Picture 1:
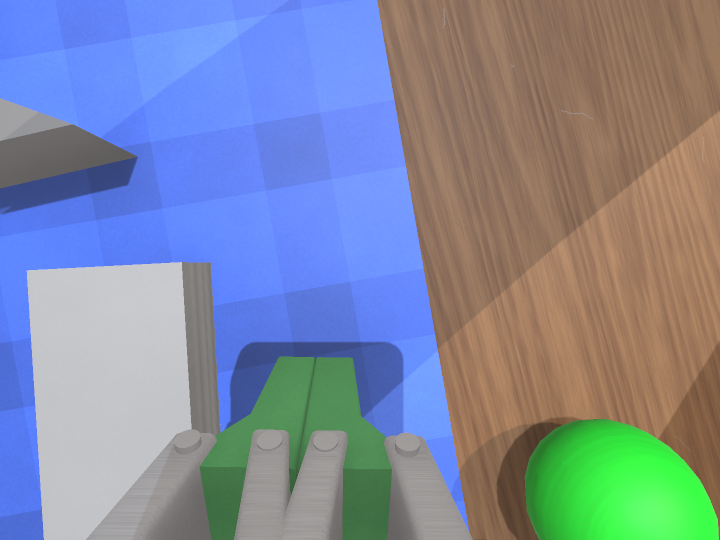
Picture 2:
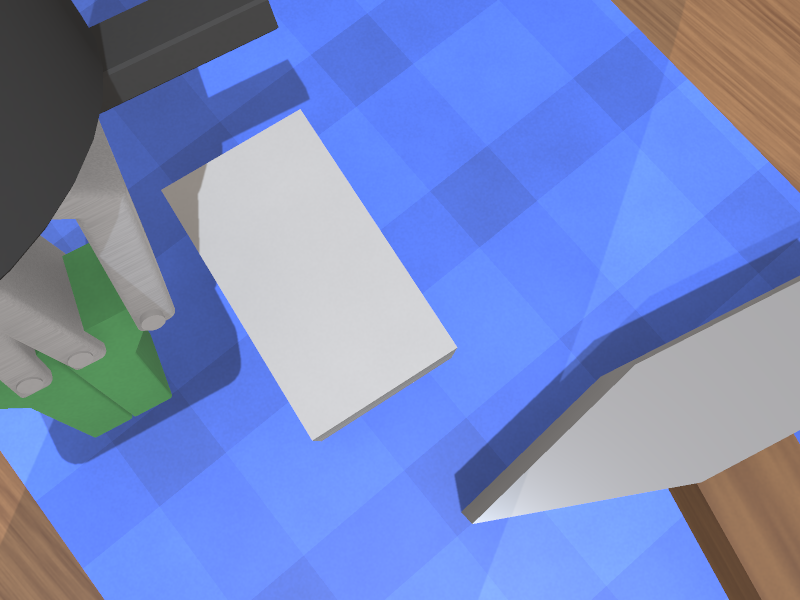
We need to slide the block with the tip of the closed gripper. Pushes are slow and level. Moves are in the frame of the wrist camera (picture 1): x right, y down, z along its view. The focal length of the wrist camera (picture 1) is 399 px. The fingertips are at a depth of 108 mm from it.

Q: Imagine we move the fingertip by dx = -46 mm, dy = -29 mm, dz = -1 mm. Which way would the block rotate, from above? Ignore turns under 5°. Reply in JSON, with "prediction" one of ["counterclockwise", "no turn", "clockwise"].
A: {"prediction": "counterclockwise"}
